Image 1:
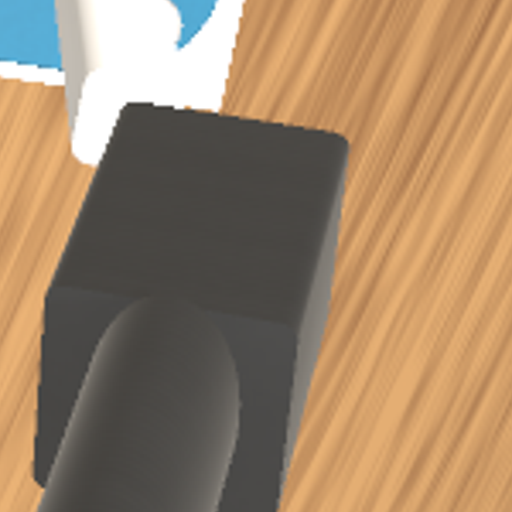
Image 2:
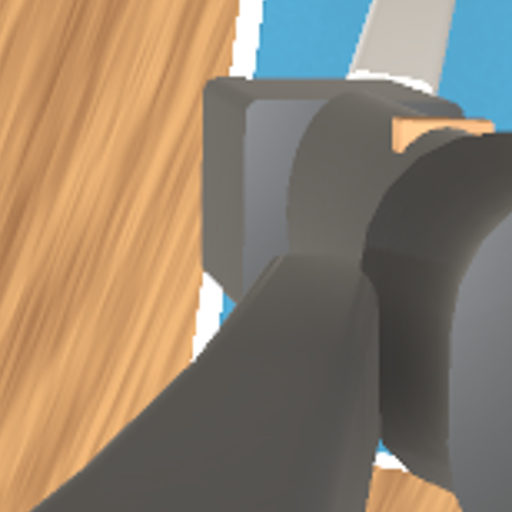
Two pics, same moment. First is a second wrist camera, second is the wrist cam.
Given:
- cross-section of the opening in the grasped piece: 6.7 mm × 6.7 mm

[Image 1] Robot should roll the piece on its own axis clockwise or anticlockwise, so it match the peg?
clockwise

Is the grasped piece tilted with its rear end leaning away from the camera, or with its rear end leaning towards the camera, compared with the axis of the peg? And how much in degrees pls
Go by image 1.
5.1° away

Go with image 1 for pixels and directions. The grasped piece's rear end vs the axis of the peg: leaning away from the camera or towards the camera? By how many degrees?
5.1° away
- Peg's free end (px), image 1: (130, 130)
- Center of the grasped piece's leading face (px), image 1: (225, 212)
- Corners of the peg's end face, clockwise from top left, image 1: (105, 96), (167, 106), (154, 163), (93, 153)
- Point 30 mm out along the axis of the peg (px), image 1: (166, 350)
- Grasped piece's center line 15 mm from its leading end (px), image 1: (177, 359)
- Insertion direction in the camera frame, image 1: [0.01, -0.38, 0.92]
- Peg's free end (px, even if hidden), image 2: (383, 124)
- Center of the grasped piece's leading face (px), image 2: (300, 177)
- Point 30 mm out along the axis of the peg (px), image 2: (352, 241)
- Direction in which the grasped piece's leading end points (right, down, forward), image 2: [-0.25, -0.12, 0.96]
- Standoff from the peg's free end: 13.2 mm
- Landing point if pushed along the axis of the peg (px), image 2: (317, 129)
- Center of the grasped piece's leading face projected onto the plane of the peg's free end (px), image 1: (205, 124)
